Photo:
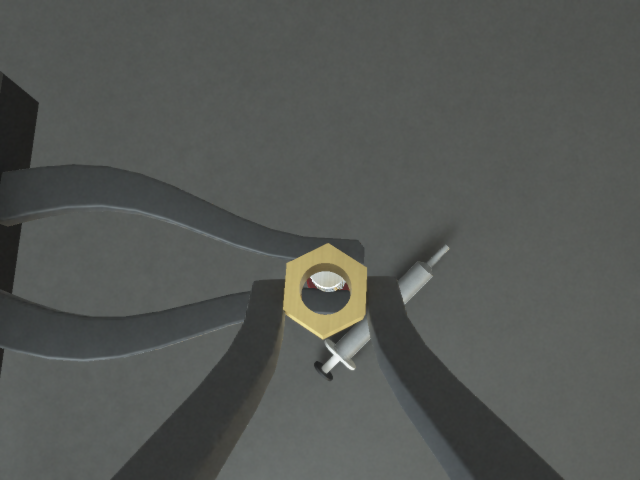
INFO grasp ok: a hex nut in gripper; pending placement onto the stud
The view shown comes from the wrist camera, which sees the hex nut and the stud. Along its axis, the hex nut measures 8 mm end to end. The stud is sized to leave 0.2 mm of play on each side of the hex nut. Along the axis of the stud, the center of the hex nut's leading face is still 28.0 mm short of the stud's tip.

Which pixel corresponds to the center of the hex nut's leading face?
(325, 295)
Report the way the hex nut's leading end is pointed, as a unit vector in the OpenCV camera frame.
[0.01, 0.25, 0.97]
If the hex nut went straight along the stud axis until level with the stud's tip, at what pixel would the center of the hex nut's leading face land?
(328, 301)
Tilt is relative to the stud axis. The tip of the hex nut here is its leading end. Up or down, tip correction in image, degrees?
Up 6.0°
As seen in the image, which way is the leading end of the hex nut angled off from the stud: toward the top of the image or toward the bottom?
bottom
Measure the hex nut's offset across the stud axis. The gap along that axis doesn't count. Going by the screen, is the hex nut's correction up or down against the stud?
The correction is up on the screen.
